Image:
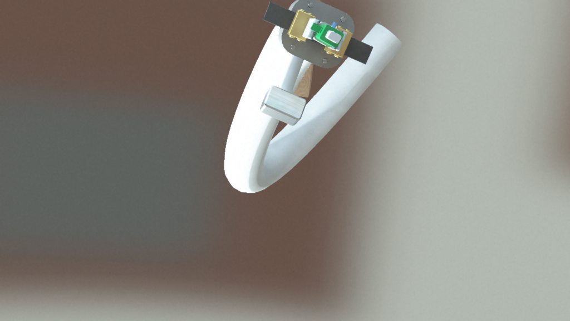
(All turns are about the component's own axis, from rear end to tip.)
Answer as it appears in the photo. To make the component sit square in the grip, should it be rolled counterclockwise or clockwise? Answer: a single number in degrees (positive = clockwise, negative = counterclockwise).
-6
